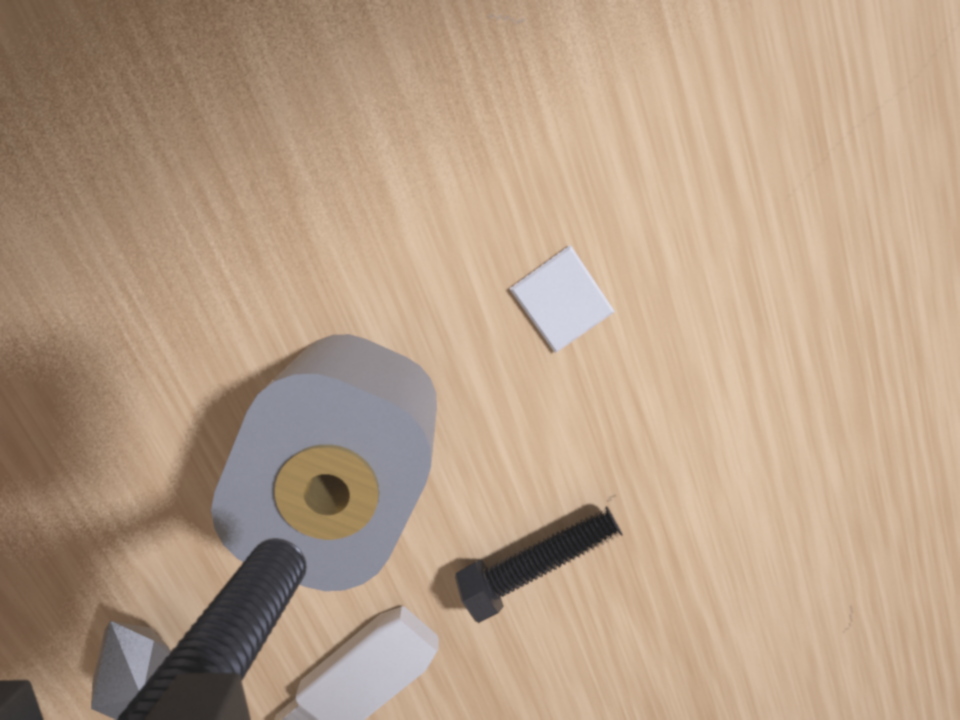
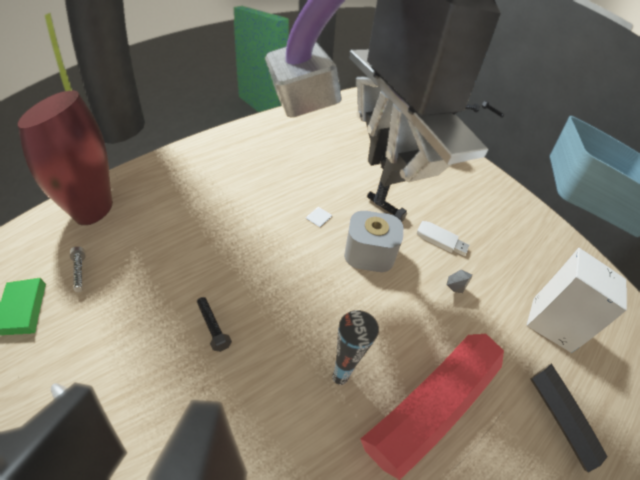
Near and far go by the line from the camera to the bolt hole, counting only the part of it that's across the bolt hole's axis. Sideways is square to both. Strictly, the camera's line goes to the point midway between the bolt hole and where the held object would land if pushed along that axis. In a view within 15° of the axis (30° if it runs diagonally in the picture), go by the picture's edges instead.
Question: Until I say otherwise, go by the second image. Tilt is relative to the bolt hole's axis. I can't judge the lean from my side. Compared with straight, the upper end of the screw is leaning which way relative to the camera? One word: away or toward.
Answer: toward
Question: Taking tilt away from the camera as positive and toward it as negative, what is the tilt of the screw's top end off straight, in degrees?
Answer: -6°
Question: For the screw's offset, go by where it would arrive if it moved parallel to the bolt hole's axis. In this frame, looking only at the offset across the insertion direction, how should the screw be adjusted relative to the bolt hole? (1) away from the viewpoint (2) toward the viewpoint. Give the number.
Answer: 1
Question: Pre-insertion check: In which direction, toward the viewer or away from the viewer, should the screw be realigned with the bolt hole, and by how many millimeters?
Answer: Away from the viewer, 2 mm
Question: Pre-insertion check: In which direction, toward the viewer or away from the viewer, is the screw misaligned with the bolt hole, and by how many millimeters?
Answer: Toward the viewer, 2 mm
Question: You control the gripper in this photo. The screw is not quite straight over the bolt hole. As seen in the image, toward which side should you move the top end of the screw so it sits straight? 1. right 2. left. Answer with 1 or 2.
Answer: 2
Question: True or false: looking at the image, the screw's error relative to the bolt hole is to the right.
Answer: False
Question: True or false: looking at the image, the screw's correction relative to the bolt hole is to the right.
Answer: True
